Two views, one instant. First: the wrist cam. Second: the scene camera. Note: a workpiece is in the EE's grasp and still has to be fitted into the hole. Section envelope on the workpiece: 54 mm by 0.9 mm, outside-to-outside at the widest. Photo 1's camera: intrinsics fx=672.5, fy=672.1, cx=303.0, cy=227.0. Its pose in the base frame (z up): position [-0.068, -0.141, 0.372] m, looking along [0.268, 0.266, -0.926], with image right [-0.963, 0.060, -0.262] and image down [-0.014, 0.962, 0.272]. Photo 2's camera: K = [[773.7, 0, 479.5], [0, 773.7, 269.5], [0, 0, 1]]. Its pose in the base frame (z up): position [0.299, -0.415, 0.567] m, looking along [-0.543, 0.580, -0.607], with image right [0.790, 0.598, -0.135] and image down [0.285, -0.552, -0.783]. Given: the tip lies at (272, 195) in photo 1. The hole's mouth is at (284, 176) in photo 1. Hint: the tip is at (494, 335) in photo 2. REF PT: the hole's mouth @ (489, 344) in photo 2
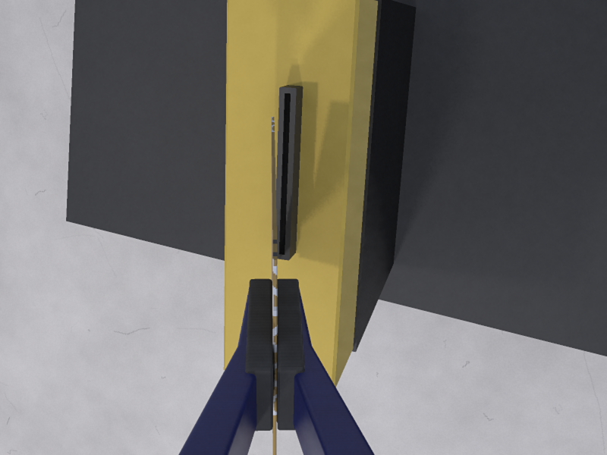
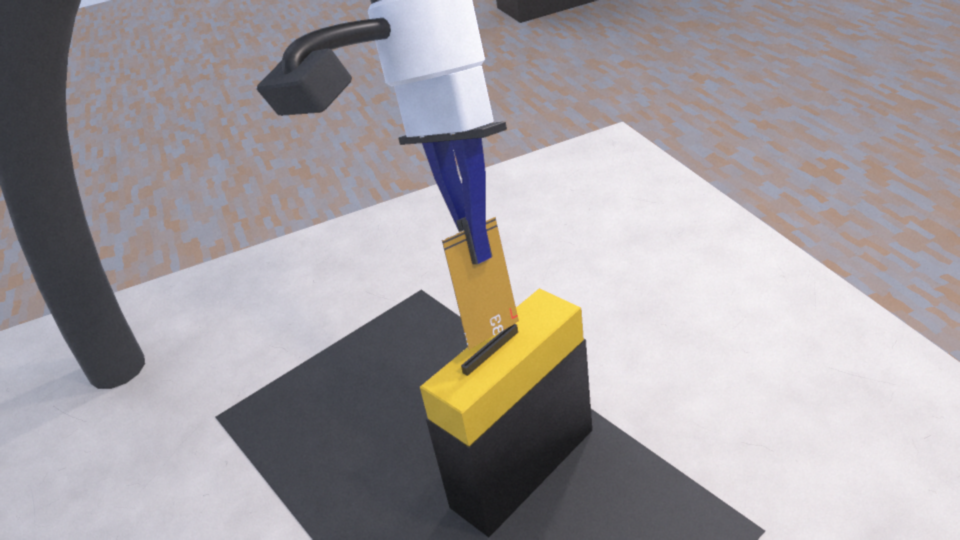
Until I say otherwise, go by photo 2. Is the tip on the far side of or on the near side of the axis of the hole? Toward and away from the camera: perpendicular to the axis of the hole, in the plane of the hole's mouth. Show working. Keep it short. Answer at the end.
Photo 2: tip at (494, 335), hole at (489, 344)
Photo 1: tip at (272, 195), hole at (284, 176)
Let g be the gap along the axis, d the offset away from photo 2's camera, and s the offset to the right in photo 2
s ≈ 4.8 mm
In photo 2 it looks 6.7 mm out along the axis: 0.73 g + 0.68 d = 6.7
In photo 1 it looks 2.8 mm across the axis (down is positive): 0.98 d + 0.18 s = 2.8
Solving: g = 7.3 mm, d = 2.0 mm
=> far side

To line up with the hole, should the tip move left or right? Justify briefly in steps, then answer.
Tip at (494, 335), hole at (489, 344)
Gap along the axis ≈ 7.3 mm
Pushed straight in, it lands at (495, 341)
Its miss has a component of 6.3 px right
Scale that way ≈ 1.3 px/mm
Offset = 6.3 / 1.3 = 4.8 mm
=> left

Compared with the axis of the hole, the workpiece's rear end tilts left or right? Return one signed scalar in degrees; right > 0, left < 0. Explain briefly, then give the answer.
Tip at (494, 335)
50 mm back along its center line: (480, 273)
If it were straight, that would be at (486, 284)
The difference has a component of 4.0 px left
At about 1.36 px/mm, that's 4.0 / 1.36 = 2.9 mm
Its rear end leans asin(2.9 / 50) = 3° that way, so its tip points right
=> -3

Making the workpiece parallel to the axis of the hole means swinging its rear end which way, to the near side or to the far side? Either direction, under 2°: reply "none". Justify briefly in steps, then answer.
If it were straight, the workpiece would be seen about 48° from end-on
It's seen about 69° from end-on
Its rear end leans 69 - 48 = 21° to the far side, so its tip points to the near side
=> near side
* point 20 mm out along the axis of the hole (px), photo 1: (265, 190)
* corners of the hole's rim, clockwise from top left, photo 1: (284, 94), (290, 94), (284, 254), (279, 253)
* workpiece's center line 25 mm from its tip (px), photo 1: (273, 232)
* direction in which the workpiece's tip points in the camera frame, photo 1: [-0.05, -0.47, 0.88]
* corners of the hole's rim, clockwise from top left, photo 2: (464, 364), (512, 324), (514, 325), (466, 366)
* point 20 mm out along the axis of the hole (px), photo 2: (486, 325)
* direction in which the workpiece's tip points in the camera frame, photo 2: [0.22, 0.93, 0.28]
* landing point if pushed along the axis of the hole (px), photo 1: (279, 190)

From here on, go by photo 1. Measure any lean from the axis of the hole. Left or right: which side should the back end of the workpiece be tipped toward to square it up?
Left

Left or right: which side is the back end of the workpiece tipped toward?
Right
